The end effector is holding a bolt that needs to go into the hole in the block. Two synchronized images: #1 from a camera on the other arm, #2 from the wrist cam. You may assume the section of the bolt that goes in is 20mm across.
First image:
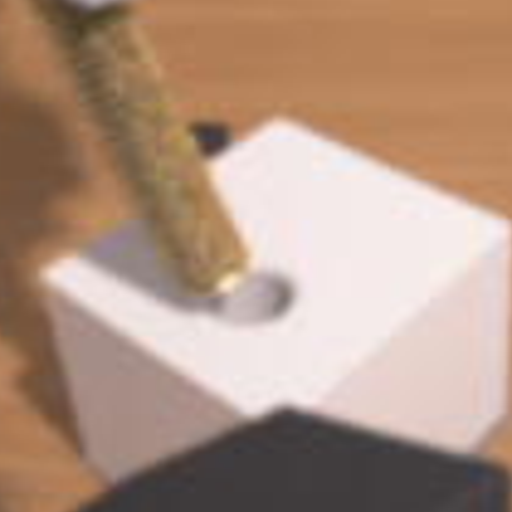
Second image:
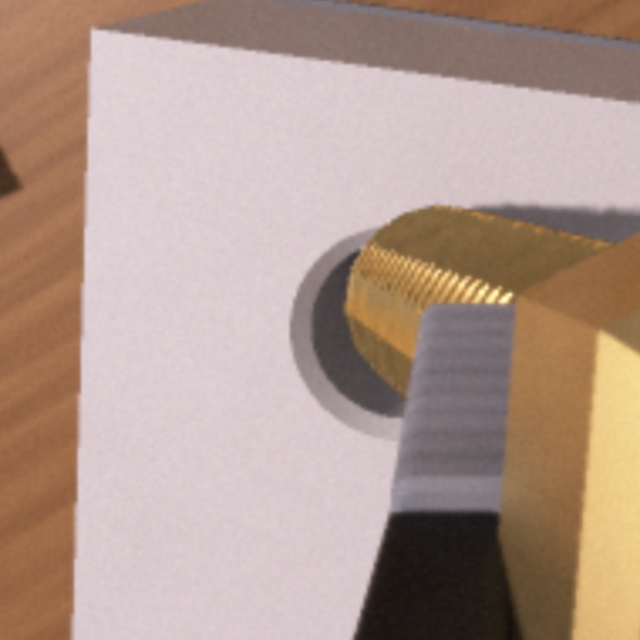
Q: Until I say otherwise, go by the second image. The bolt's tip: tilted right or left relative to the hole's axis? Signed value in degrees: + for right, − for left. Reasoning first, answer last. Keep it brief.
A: Tip at (439, 300)
50 mm back along its center line: (570, 369)
If it were straight, that would be at (385, 458)
The difference has a component of 184.6 px right
At about 13.62 px/mm, that's 184.6 / 13.62 = 13.6 mm
Its rear end leans asin(13.6 / 50) = 16° that way, so its tip points left
Answer: -16
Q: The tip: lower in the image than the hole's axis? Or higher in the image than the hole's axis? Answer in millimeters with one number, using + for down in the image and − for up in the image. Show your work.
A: Tip at (439, 300), hole at (400, 336)
Gap along the axis ≈ 8.4 mm
Pushed straight in, it lands at (445, 282)
Its miss has a component of 54.0 px up in the image
Scale that way ≈ 8.99 px/mm
Offset = 54.0 / 8.99 = 6.0 mm
Answer: -6.0
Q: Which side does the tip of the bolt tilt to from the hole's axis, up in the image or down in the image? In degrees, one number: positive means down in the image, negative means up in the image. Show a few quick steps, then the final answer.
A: Tip at (439, 300)
50 mm back along its center line: (570, 369)
If it were straight, that would be at (385, 458)
The difference has a component of 79.7 px up in the image
At about 13.0 px/mm, that's 79.7 / 13.0 = 6.1 mm
Its rear end leans asin(6.1 / 50) = 7° that way, so its tip points down in the image
Answer: 7
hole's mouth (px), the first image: (248, 291)
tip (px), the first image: (211, 271)
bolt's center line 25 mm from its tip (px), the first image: (166, 184)
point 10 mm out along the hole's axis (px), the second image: (391, 360)
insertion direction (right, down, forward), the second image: [0.00, -0.34, 0.94]
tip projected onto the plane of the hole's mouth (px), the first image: (215, 298)
